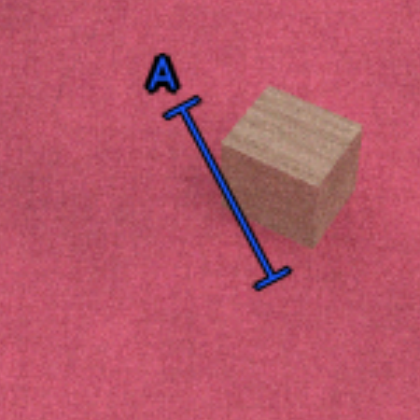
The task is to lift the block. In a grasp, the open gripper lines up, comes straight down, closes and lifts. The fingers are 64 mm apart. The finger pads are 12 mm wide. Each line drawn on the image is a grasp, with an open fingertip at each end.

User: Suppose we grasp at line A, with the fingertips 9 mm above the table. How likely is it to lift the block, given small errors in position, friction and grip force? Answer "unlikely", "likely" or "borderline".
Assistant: unlikely
